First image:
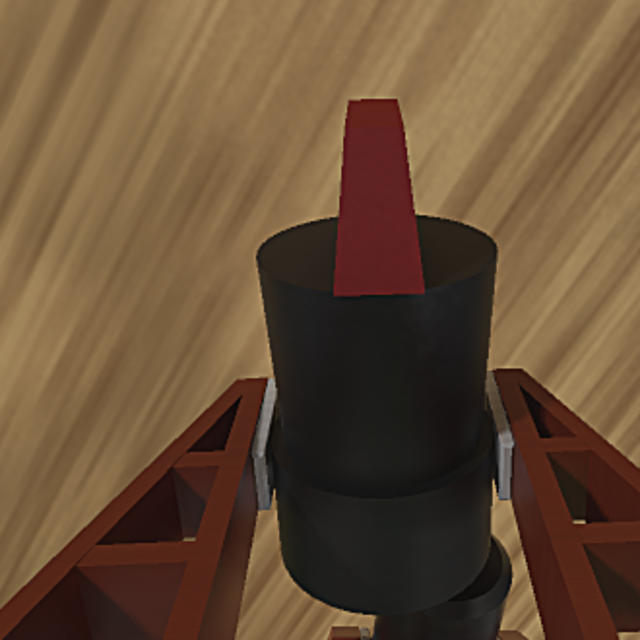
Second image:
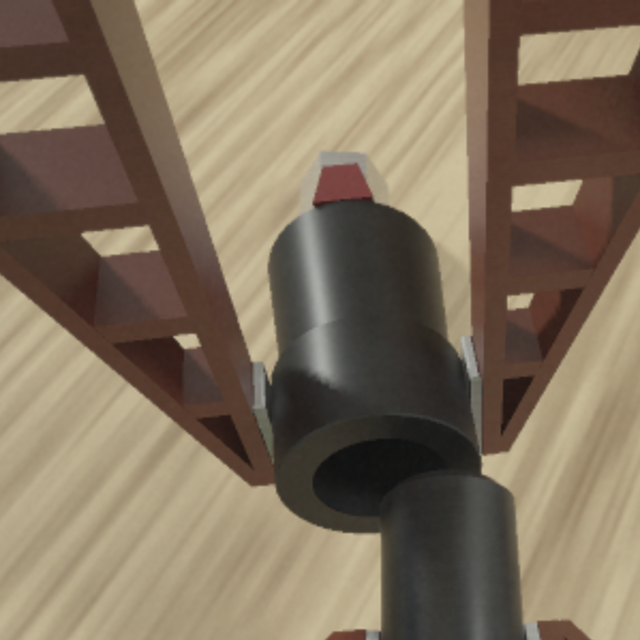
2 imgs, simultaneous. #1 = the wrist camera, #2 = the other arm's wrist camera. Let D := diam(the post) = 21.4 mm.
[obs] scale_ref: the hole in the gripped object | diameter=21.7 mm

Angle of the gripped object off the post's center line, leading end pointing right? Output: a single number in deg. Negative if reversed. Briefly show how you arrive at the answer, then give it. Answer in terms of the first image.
Leading end at (386, 536)
50 mm back along its center line: (377, 239)
If it were straight, that would be at (422, 262)
The difference has a component of 52.4 px left
At about 7.63 px/mm, that's 52.4 / 7.63 = 6.9 mm
Its tail end leans asin(6.9 / 50) = 8° that way, so its leading end points right
So: 8

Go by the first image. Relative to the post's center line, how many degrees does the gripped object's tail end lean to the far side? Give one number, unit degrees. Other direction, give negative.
7
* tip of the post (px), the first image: (449, 555)
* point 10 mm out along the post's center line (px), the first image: (458, 511)
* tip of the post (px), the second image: (447, 494)
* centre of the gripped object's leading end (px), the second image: (380, 480)
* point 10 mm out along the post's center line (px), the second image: (445, 439)
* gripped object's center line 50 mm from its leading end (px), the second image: (354, 267)
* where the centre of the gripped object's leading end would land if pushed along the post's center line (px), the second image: (380, 498)
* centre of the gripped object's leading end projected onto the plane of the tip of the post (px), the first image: (384, 550)

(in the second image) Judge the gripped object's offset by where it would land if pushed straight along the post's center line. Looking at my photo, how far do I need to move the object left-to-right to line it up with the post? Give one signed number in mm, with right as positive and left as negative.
+10.6 mm

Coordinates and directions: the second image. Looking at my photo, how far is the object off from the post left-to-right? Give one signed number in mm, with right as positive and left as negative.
-10.6 mm
